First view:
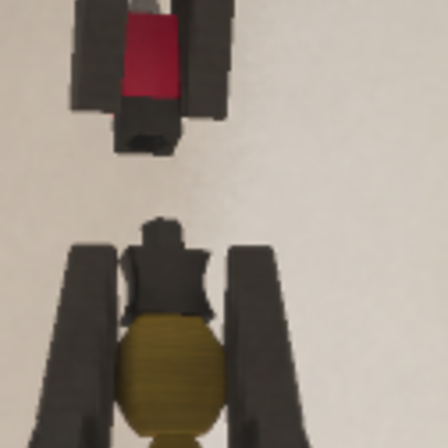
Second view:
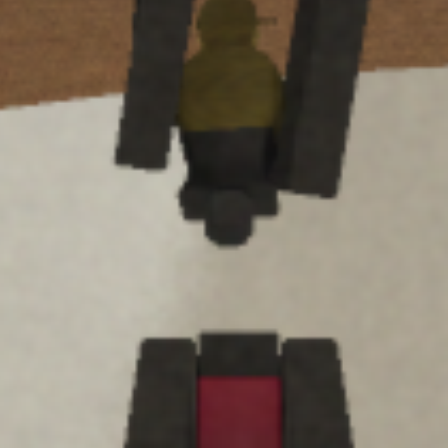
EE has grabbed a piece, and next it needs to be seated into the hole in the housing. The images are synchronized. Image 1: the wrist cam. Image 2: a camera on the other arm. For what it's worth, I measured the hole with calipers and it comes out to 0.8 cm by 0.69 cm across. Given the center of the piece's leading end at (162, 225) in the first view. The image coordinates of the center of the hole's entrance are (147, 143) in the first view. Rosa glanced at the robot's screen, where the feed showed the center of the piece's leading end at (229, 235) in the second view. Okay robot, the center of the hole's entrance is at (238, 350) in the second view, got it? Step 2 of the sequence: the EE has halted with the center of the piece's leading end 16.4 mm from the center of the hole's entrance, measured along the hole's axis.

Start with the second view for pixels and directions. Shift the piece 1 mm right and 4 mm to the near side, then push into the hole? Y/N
No. That move goes the wrong way. Swing the piece's tail end 4° to the far side, pivoting on its tip. Roll it 6° counterclockwise, as seen from its tail end. Move the piece 1 mm right and 4 mm to the far side. Then guide it straight in.

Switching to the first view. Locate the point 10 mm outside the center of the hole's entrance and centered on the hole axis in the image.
(148, 197)

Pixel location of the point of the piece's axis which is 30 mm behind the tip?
(172, 410)

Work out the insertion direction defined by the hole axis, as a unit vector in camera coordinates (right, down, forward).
[-0.03, -0.97, 0.26]

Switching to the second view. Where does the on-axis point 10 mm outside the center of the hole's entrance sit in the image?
(238, 289)

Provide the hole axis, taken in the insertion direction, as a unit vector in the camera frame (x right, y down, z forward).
[0.00, 0.88, -0.47]

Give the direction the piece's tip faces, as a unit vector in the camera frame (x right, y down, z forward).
[0.01, 0.91, -0.41]

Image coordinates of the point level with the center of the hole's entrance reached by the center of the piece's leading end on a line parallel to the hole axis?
(228, 335)

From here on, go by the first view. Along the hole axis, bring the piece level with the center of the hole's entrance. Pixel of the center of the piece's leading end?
(159, 133)
